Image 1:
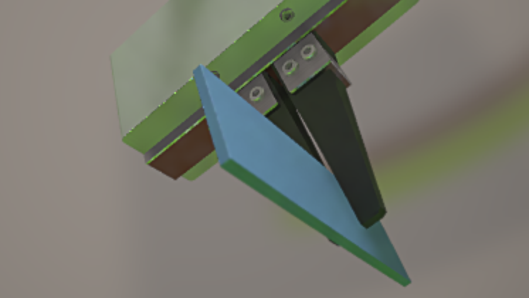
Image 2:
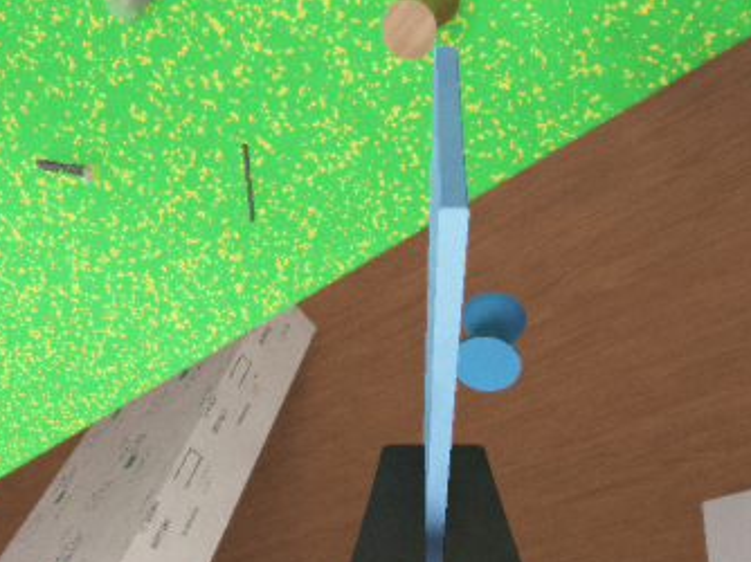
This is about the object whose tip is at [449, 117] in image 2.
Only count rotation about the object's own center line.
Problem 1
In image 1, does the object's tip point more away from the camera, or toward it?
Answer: Toward
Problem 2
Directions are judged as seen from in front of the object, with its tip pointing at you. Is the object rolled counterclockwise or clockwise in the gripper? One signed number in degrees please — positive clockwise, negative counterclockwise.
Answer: 0
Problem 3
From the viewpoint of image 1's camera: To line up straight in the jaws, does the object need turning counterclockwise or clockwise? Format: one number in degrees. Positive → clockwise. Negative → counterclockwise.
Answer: 0
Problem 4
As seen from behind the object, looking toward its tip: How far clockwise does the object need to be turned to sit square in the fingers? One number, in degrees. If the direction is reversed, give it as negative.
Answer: 0
